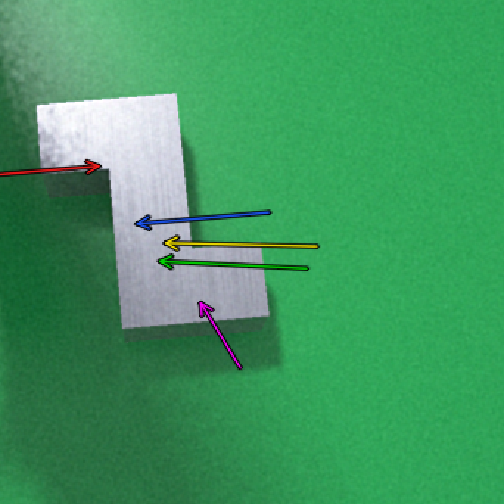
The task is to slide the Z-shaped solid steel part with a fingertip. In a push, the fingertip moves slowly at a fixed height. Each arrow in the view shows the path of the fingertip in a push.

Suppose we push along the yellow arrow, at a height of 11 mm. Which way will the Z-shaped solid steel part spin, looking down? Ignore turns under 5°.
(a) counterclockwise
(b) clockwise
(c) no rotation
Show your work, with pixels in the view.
The push goes from (317, 246) to (165, 242).
In the view, it goes mostly left.
The center of mass is at (150, 219).
The push's line passes below the center of mass.
Pushing left, below the center of mass, turns it clockwise.
Answer: b
